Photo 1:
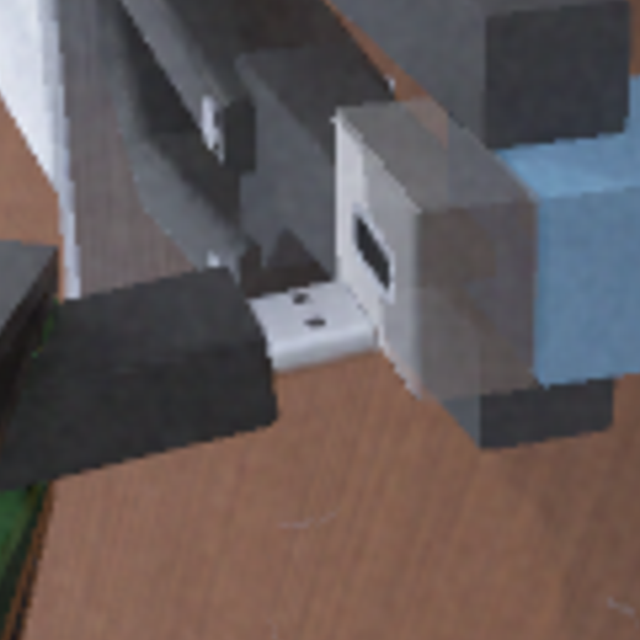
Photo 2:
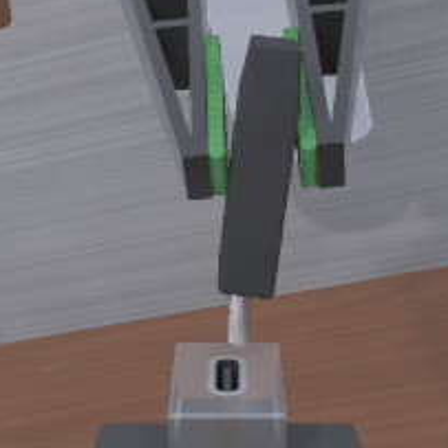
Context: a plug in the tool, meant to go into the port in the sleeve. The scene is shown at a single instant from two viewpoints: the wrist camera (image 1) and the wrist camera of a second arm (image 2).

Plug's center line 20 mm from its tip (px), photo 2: [258, 176]
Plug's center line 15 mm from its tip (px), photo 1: [127, 371]
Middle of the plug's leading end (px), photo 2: [238, 332]
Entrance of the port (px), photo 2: [227, 375]
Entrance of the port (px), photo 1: [372, 251]

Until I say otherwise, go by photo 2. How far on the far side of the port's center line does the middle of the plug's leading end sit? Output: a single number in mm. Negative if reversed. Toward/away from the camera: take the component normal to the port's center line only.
6.5

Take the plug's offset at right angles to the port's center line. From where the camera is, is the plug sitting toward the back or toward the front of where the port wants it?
back
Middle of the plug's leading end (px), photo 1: [361, 316]
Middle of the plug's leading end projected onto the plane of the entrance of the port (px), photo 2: [238, 351]
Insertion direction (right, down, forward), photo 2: [0.00, 0.92, 0.38]
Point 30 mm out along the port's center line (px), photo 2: [227, 125]

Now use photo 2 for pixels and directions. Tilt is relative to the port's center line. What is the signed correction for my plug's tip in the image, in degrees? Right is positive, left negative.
6.4°

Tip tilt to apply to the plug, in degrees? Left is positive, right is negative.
-6.4°

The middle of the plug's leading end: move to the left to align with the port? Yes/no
Yes

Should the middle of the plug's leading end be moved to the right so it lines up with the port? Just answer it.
No
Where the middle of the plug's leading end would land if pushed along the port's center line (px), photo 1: [401, 311]
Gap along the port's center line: 2.6 mm

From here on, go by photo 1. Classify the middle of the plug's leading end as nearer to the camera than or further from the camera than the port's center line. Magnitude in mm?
5.3 mm nearer

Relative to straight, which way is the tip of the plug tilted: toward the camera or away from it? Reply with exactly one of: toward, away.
toward

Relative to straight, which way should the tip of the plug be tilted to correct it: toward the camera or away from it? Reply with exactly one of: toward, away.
away
